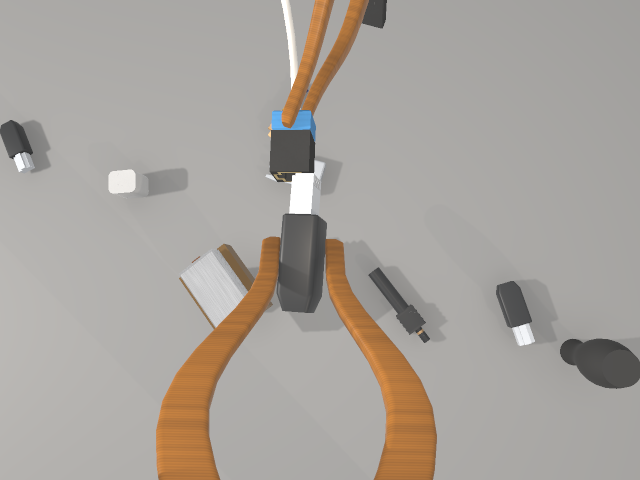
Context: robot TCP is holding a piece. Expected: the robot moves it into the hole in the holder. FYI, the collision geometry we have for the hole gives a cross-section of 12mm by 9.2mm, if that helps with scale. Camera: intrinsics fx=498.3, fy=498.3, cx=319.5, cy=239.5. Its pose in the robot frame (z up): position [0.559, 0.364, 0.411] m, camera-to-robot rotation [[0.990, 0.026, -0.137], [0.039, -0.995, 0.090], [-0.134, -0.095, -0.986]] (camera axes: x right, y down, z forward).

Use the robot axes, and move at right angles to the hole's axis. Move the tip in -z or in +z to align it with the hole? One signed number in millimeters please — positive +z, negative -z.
-10.8

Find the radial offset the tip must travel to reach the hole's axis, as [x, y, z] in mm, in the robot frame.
[-8.2, -0.5, -10.8]

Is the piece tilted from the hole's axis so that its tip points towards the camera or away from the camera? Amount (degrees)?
1° towards

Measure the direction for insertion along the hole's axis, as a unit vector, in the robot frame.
[-0.01, 1.00, -0.04]

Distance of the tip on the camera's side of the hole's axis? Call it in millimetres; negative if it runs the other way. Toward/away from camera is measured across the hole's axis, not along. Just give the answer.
+12.1

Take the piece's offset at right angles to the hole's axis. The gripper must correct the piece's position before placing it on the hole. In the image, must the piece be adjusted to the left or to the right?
To the left

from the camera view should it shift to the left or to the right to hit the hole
to the left

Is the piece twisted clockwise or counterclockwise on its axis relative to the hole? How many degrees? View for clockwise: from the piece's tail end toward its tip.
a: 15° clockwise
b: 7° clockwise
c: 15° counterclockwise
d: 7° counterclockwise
d

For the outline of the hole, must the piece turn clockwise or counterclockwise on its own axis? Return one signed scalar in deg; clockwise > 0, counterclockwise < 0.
+7

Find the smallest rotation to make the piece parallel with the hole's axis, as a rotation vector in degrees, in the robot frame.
[0, 0, 2]
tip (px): (308, 177)
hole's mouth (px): (292, 176)
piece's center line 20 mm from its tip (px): (304, 231)
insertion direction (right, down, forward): [0.03, -0.99, 0.13]
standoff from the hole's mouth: 2.9 mm
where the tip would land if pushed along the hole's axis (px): (309, 169)
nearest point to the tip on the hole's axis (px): (292, 184)
